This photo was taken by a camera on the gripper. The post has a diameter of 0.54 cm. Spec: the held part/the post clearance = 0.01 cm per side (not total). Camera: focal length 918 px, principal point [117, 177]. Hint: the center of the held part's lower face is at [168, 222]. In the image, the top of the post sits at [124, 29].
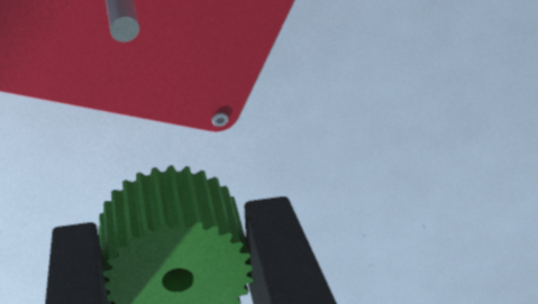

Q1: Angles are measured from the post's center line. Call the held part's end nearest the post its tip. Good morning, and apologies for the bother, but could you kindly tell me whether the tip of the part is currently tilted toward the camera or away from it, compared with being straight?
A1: Away
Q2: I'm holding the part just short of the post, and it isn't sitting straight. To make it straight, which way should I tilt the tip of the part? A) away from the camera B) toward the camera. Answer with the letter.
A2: B
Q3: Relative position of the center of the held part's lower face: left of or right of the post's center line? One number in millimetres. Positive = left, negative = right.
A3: -1.5
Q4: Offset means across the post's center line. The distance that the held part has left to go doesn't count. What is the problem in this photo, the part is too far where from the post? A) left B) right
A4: B
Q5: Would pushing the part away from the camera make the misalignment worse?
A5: Yes
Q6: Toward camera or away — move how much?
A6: 28.0 mm toward the camera.
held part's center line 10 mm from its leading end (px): [174, 257]
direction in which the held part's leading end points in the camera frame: [-0.06, -0.59, 0.80]
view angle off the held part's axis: 40°
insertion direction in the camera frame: [-0.09, -0.65, 0.75]
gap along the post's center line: 23.7 mm
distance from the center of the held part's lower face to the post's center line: 28.1 mm
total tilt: 5°
